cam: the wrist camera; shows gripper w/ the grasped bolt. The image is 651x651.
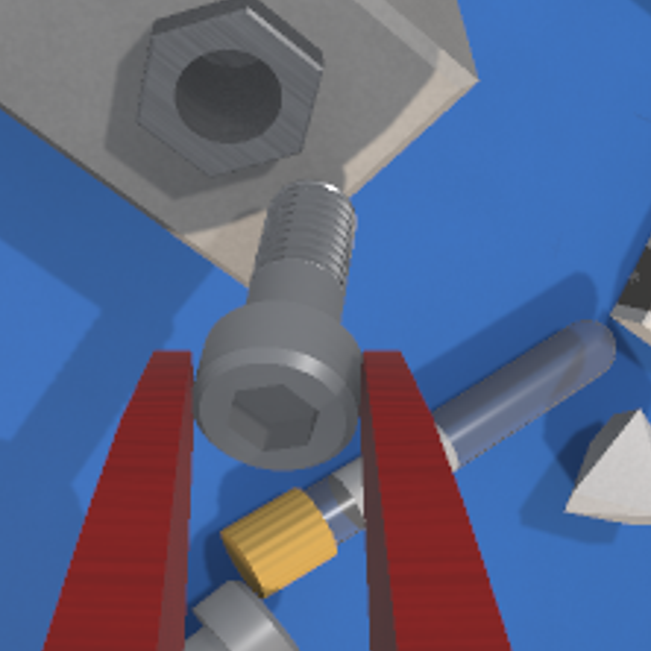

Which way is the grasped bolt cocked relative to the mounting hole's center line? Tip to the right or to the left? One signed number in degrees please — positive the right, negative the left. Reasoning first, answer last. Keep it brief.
Tip at (312, 214)
30 mm back along its center line: (276, 398)
If it were straight, that would be at (319, 396)
The difference has a component of 42.8 px to the left
At about 10.82 px/mm, that's 42.8 / 10.82 = 4.0 mm
Its back end leans asin(4.0 / 30) = 8° that way, so its tip points to the right
Answer: 8
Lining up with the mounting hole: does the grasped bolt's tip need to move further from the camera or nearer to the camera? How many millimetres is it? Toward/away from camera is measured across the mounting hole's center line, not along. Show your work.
Tip at (312, 214), mounting hole at (228, 97)
Gap along the axis ≈ 0.8 mm
Pushed straight in, it lands at (312, 210)
Its miss has a component of 112.7 px further from the camera
Scale that way ≈ 7.91 px/mm
Offset = 112.7 / 7.91 = 14.2 mm
Answer: Nearer, 14.2 mm
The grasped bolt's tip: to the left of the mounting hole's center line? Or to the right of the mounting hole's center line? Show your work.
Tip at (312, 214), mounting hole at (228, 97)
Gap along the axis ≈ 0.8 mm
Pushed straight in, it lands at (312, 210)
Its miss has a component of 84.8 px to the right
Scale that way ≈ 9.28 px/mm
Offset = 84.8 / 9.28 = 9.1 mm
Answer: Right
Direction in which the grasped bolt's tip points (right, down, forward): [0.13, -0.52, 0.84]
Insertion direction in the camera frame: [0.00, -0.51, 0.86]
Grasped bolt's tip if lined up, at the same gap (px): (228, 101)
